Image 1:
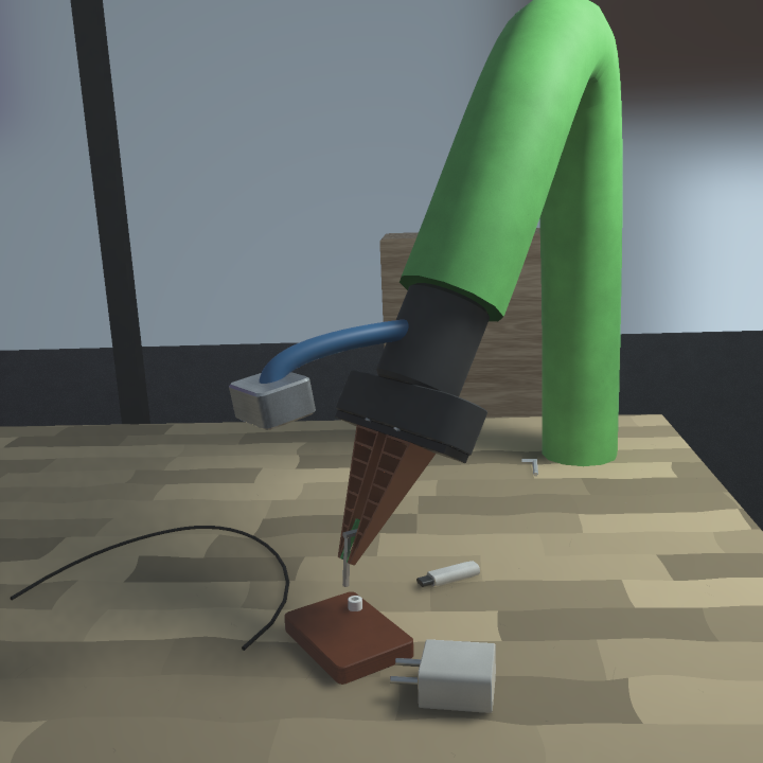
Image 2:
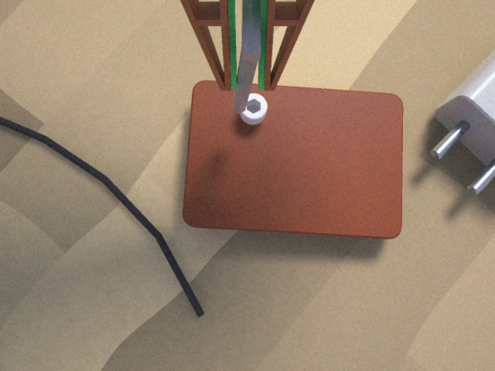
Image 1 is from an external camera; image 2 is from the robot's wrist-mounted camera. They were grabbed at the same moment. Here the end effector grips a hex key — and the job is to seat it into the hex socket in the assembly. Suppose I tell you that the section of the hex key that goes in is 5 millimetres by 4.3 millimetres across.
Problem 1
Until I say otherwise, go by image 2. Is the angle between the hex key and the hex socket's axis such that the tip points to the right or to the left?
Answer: Left
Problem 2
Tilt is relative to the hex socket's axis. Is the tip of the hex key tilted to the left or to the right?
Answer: The tip is tilted to the left.
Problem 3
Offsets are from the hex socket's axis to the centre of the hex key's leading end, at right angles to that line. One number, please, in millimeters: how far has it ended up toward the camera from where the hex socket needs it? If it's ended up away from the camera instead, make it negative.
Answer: +3.9 mm
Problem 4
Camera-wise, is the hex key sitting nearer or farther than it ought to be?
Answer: nearer
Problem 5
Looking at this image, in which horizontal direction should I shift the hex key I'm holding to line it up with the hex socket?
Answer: To the right.
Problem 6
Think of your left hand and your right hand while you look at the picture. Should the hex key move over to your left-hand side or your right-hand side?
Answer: It should move over to the right-hand side.
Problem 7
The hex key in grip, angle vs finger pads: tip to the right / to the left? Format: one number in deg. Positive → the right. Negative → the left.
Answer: -6
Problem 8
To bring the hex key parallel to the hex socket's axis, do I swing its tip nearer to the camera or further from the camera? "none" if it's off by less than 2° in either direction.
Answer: Further
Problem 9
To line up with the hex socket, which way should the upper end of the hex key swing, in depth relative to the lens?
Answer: Toward the lens
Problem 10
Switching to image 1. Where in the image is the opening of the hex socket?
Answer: (354, 598)
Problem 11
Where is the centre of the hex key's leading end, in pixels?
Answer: (345, 585)
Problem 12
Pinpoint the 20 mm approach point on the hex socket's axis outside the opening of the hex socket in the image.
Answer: (353, 571)
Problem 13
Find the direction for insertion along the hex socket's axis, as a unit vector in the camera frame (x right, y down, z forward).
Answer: [0.04, 0.97, 0.25]
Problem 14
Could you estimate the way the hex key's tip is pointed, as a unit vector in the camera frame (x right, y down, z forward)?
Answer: [-0.05, 0.96, 0.26]
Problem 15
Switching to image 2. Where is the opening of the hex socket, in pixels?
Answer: (253, 106)
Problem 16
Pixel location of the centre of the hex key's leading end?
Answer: (238, 107)
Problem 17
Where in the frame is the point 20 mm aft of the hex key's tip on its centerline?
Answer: (244, 80)
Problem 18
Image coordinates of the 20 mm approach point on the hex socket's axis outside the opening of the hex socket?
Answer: (257, 85)
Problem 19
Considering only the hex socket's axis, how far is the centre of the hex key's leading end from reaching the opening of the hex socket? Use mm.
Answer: 8.8 mm
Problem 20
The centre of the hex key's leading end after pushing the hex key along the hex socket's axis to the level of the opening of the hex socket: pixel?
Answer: (238, 115)
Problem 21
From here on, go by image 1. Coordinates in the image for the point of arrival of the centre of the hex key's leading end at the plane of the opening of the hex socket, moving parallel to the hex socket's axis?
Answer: (346, 597)
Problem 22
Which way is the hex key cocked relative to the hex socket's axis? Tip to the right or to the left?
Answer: Left
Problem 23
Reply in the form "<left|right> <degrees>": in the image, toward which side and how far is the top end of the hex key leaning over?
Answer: right 5
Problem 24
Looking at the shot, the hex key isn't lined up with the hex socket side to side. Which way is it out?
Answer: Left
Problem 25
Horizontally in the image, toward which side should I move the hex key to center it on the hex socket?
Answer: The right.
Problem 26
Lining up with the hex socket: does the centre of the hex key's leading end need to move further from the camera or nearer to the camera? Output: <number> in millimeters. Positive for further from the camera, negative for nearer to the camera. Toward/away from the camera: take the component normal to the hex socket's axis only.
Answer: -2.9
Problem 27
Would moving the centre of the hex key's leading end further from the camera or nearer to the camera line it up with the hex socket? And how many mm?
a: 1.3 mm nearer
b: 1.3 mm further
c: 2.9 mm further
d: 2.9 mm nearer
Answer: d
